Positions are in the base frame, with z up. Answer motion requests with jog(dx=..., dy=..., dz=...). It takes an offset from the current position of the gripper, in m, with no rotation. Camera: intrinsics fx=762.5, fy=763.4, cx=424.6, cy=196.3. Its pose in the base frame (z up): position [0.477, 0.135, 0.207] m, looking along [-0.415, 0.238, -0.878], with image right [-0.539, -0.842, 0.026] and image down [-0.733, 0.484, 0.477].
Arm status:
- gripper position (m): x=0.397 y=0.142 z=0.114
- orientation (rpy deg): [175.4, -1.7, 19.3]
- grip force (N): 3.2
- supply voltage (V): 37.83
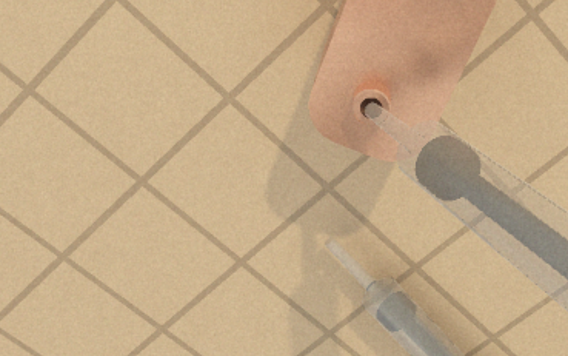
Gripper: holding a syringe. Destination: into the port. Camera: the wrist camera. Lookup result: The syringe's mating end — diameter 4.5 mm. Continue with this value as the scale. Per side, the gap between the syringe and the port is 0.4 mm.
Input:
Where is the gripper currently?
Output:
x=0.397 y=0.142 z=0.114
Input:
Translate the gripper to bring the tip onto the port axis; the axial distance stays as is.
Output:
jog(dx=0.000, dy=0.000, dz=0.000)
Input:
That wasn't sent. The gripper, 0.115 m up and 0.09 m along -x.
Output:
jog(dx=-0.090, dy=0.000, dz=0.115)
